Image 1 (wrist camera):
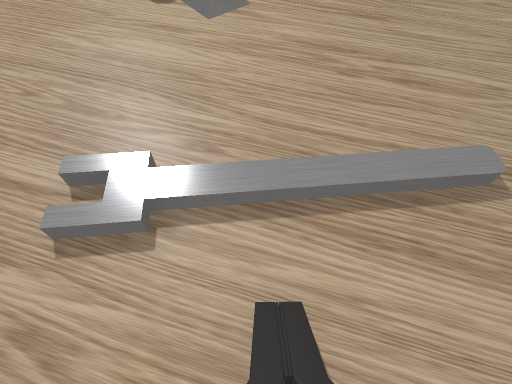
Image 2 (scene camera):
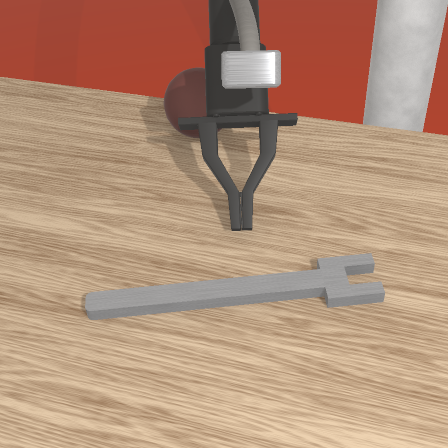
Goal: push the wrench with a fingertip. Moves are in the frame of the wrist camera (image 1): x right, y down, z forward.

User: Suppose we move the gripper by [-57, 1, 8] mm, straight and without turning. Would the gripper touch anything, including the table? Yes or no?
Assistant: Yes

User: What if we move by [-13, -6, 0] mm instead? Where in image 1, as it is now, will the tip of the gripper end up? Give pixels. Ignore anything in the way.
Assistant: [240, 303]
